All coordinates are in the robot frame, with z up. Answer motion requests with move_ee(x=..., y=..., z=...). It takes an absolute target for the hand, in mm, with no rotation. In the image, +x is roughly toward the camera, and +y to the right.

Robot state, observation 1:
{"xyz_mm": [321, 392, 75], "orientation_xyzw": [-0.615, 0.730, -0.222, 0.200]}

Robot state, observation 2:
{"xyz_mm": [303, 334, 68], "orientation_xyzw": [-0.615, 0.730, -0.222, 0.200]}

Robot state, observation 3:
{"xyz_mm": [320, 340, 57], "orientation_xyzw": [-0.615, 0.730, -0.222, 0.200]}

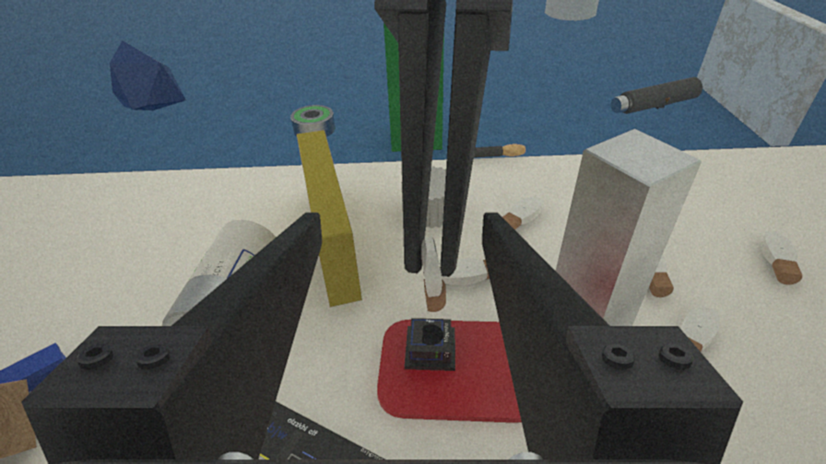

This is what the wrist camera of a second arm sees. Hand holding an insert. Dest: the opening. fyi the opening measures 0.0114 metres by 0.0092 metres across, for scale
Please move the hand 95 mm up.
move_ee(x=320, y=340, z=152)
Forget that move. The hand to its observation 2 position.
move_ee(x=303, y=334, z=68)
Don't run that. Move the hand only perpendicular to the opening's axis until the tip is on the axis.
move_ee(x=320, y=339, z=57)
